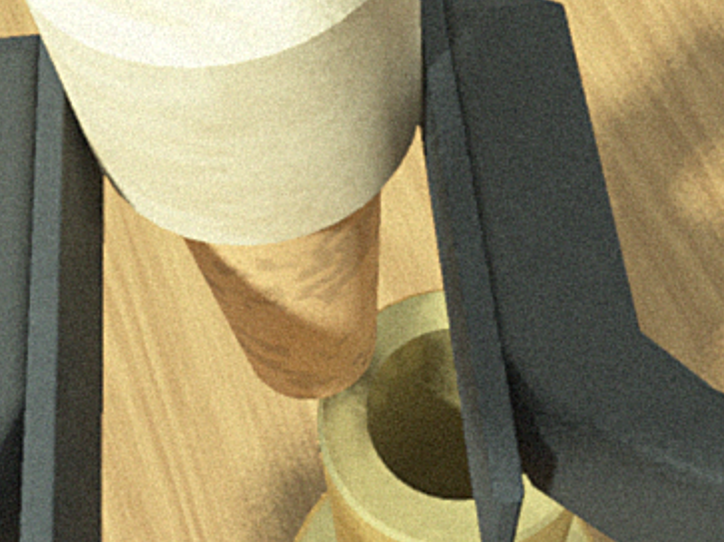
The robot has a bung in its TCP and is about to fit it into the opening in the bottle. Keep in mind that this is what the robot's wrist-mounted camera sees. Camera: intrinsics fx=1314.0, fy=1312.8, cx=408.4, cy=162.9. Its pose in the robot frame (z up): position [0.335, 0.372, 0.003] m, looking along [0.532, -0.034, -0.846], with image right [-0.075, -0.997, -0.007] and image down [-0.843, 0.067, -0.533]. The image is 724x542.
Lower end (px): [311, 337]
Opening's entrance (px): [457, 411]
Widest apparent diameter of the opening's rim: 183 px
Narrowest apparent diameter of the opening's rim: 171 px
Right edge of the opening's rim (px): [547, 405]
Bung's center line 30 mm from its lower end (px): [249, 69]
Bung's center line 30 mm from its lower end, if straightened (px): [265, 58]
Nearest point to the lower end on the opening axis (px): [457, 403]
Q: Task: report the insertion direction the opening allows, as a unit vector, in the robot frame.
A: [0.00, 0.00, -1.00]
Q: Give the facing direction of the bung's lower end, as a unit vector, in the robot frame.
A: [0.02, -0.02, -1.00]
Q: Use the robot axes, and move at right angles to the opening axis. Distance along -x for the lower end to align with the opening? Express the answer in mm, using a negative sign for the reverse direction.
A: +5
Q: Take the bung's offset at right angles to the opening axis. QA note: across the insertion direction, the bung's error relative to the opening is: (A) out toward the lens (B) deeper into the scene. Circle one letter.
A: B
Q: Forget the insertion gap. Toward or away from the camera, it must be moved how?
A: Toward the camera
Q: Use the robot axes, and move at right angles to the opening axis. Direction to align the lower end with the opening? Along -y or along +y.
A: -y
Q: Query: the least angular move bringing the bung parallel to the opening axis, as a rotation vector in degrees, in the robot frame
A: [1, 1, 0]
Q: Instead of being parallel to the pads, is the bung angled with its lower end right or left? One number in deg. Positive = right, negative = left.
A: +1
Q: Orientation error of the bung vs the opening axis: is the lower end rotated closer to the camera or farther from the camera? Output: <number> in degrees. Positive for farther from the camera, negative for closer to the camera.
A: +1
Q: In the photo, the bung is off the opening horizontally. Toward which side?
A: The left side
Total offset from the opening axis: 10 mm
